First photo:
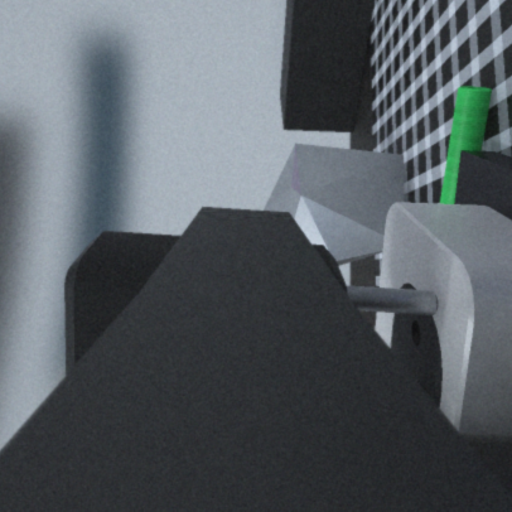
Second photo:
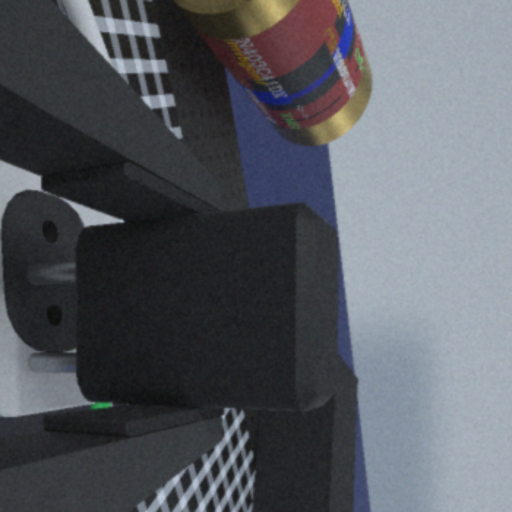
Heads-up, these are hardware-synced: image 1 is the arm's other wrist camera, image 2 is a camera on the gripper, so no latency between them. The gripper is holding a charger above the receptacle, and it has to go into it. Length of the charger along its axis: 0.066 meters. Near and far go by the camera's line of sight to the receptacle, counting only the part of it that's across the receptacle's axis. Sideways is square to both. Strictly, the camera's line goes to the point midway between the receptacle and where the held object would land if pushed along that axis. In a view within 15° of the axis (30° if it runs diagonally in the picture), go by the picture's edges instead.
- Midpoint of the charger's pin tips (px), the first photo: (426, 348)
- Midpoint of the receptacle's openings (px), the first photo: (411, 374)
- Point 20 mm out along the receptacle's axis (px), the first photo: (315, 371)
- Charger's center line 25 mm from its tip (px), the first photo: (295, 340)
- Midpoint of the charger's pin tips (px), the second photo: (33, 318)
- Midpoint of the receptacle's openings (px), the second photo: (52, 273)
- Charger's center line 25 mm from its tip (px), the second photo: (129, 315)
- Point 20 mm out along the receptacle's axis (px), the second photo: (125, 265)
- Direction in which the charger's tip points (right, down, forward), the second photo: [-0.92, -0.01, 0.39]
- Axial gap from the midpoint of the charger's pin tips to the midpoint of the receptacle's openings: 0 mm
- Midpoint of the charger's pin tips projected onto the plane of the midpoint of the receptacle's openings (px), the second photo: (31, 319)
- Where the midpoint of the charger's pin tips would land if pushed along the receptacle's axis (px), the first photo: (429, 348)
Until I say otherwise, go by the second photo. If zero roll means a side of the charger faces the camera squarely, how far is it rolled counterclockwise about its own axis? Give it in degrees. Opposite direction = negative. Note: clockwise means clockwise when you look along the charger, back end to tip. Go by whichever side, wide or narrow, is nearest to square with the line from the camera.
-5
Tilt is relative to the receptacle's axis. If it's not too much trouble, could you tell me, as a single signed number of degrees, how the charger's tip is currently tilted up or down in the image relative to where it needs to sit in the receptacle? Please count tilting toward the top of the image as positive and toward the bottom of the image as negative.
+2°
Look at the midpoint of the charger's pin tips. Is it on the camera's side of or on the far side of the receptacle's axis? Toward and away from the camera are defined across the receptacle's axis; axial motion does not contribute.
Camera's side
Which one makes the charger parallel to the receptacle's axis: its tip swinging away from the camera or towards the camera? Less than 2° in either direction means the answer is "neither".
neither
